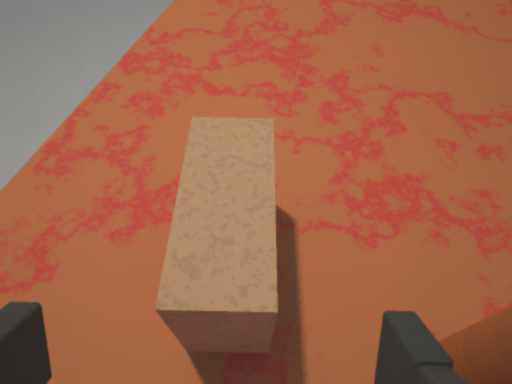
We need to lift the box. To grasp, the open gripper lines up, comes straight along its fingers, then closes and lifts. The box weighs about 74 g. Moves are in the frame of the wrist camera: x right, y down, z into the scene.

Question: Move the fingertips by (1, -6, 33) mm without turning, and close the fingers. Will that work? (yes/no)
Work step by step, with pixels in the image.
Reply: Open fingertips: (106, 282) and (345, 288)
Their height above the table: 70 mm
Way in: clear.
The fingers overlap it by 8 mm from their tips.
Width at the pads: 41 mm
Once gripped, the pads press on it head-on.
Weight: about 74 g
Center of mass: (229, 234)
The pads can hold that.
Answer: yes
